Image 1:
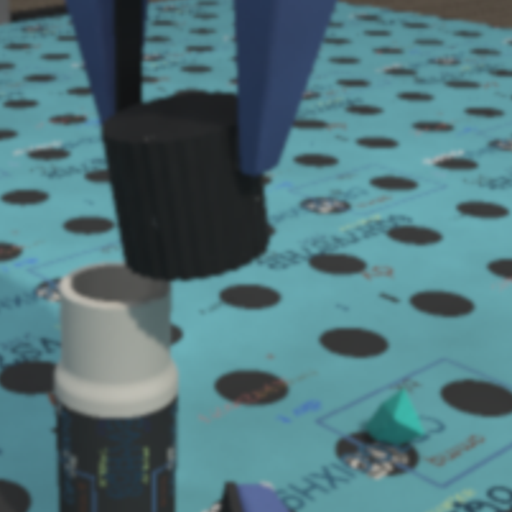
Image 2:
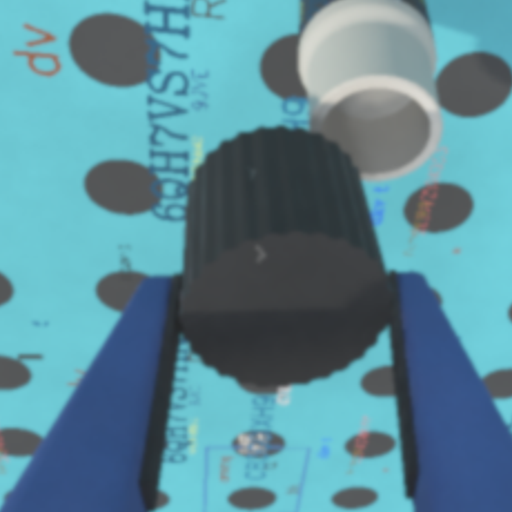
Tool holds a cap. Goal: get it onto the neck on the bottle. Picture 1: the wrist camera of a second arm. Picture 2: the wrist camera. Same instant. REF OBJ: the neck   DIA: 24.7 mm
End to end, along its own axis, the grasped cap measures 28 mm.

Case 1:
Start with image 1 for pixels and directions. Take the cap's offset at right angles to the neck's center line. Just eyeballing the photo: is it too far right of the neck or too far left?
It's too far right.
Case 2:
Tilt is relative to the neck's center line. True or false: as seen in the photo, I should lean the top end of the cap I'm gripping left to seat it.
False
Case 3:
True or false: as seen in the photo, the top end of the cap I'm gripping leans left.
True
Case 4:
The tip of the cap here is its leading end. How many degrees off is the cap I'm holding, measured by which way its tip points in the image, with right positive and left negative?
9°
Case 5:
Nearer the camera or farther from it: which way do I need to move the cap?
Farther from it.
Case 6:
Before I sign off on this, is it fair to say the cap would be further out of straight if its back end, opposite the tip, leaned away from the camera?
No
